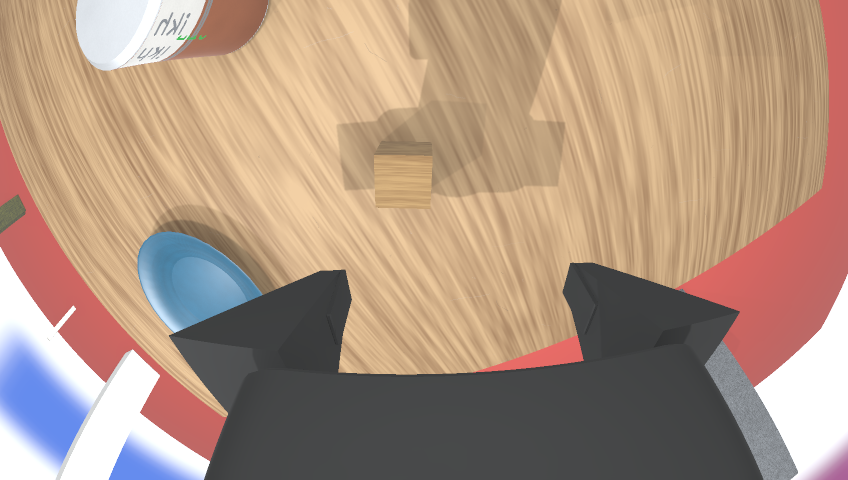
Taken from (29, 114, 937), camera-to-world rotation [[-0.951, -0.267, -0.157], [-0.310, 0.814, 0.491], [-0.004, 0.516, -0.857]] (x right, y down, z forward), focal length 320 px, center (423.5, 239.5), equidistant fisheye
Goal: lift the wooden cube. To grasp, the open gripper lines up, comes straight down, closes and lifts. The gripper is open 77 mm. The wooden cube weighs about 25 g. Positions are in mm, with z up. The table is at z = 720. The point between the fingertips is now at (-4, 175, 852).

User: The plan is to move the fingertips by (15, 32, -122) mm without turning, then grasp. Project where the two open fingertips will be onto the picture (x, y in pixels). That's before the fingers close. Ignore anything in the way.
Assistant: (354, 204) and (462, 200)

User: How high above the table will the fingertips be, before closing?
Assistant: 11 mm

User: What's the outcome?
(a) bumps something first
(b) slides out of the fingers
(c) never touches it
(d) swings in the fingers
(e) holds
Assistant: e

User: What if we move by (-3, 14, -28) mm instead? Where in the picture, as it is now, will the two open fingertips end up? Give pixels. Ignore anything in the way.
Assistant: (363, 269) and (534, 265)

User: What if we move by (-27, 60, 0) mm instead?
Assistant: (384, 389) and (540, 381)

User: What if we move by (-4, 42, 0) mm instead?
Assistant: (342, 357) and (520, 353)

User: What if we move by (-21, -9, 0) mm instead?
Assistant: (412, 281) and (617, 271)

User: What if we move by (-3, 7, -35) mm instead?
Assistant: (368, 249) and (537, 244)

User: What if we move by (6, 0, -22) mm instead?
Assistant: (345, 246) and (535, 241)

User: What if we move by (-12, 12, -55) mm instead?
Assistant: (389, 240) and (536, 236)

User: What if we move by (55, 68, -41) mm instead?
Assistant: (255, 299) and (382, 302)
